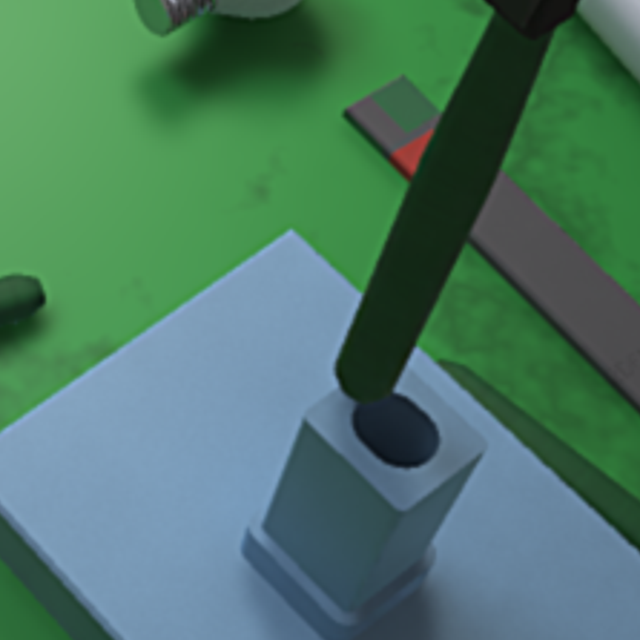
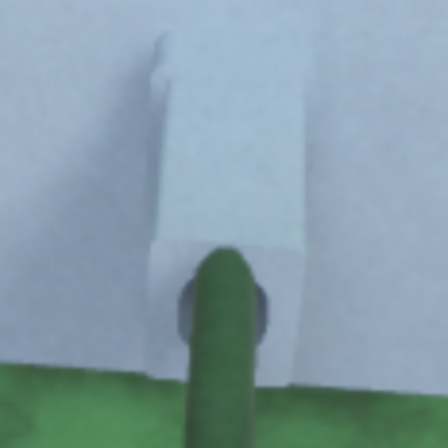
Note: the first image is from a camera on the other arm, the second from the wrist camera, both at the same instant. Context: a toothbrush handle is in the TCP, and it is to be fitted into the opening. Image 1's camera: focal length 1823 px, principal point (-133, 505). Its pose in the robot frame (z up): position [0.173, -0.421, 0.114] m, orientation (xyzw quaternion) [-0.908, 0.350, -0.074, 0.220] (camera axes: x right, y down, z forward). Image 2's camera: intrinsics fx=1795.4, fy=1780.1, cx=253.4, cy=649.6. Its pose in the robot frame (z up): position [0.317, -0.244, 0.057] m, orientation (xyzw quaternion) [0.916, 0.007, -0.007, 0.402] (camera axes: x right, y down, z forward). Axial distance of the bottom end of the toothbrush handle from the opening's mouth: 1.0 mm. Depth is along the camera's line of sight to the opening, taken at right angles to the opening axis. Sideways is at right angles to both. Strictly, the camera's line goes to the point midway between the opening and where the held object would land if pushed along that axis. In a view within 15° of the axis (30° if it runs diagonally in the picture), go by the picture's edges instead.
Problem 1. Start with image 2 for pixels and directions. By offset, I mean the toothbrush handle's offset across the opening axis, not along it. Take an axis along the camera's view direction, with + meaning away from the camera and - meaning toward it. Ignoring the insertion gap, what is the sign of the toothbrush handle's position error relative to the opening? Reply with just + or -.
-
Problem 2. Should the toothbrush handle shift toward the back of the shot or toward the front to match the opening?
Toward the back
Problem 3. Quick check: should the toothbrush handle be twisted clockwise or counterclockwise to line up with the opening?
clockwise
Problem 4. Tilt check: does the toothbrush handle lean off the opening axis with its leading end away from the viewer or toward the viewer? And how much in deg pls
0.4 degrees toward
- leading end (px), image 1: (358, 389)
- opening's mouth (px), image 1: (395, 429)
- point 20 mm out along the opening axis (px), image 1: (431, 356)
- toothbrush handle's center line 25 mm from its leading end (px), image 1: (401, 293)
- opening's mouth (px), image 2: (222, 315)
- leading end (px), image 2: (226, 266)
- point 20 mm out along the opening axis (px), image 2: (217, 425)
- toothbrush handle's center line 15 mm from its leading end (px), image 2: (223, 347)
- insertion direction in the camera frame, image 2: [0.02, -0.74, 0.68]
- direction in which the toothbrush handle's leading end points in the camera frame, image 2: [0.02, -0.74, 0.67]
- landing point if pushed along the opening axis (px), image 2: (227, 260)
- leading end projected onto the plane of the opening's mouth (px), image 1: (357, 392)
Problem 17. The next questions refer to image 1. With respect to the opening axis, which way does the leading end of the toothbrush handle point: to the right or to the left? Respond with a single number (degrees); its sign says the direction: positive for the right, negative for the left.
-0.4
